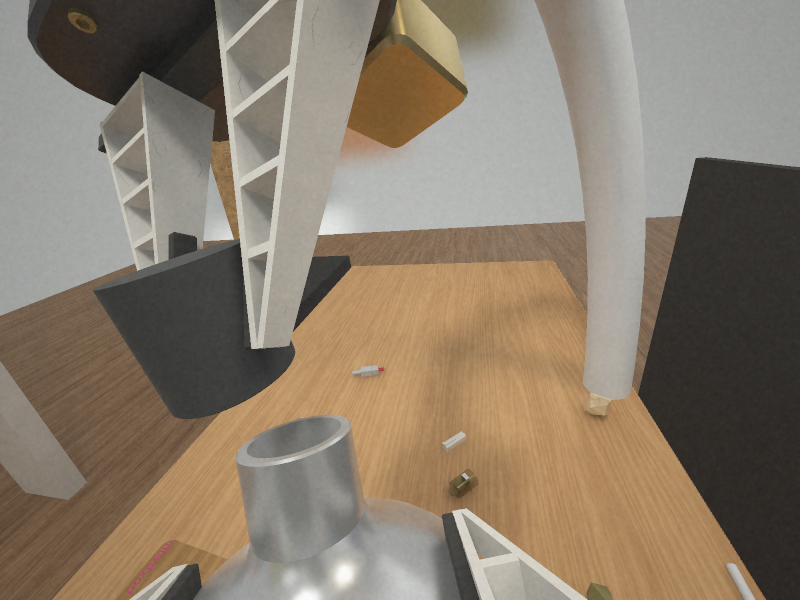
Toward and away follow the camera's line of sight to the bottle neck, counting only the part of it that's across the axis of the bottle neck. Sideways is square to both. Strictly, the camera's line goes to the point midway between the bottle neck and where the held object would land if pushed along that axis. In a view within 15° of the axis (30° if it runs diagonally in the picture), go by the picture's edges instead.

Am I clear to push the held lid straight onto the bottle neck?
No. Tilt the held lid's rear end 14° right and 17° farther from the camera, pivoting on its leading end. Shift the held lid 9 mm right and 13 mm closer to the camera. Then guide it straight on.

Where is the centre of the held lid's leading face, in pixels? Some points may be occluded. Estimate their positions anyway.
(236,375)

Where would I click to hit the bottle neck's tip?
(295,435)

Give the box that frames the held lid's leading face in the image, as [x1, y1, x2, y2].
[170, 343, 295, 420]

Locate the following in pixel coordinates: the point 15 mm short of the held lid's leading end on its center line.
(205,316)

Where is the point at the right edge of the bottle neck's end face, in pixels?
(346,419)

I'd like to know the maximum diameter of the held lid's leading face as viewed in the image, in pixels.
139

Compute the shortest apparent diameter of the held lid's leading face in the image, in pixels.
47

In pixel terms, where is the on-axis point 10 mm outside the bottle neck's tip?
(287,385)

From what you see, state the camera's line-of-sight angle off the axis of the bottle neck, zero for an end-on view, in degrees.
72

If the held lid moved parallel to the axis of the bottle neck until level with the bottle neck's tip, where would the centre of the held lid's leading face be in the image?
(246,430)

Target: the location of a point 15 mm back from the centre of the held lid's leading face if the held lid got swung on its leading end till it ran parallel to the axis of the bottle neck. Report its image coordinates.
(225,309)
